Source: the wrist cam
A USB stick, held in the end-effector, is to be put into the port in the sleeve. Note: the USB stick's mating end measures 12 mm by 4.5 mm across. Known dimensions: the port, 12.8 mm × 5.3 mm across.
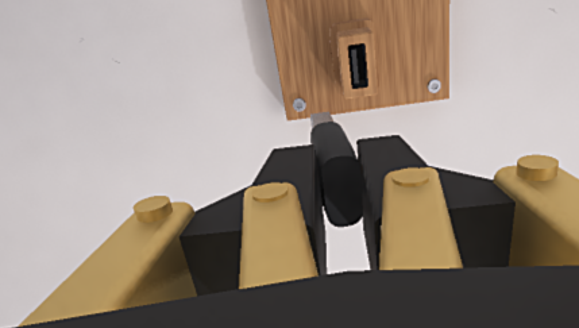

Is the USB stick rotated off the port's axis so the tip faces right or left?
Left

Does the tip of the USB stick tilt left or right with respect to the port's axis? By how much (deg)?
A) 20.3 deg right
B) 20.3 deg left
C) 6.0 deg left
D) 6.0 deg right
C

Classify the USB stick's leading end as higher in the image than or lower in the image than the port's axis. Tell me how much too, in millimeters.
Lower, 9.2 mm

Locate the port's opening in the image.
[358, 66]

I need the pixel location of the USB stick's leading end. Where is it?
[322, 137]

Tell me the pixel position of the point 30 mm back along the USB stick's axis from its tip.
[341, 188]

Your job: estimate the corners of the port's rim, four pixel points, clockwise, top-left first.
[347, 45], [365, 42], [368, 87], [351, 89]

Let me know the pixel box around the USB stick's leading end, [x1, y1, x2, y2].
[309, 111, 334, 163]

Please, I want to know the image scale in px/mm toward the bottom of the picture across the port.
3.5

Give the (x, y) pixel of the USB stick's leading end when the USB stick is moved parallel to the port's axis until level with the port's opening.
[321, 98]
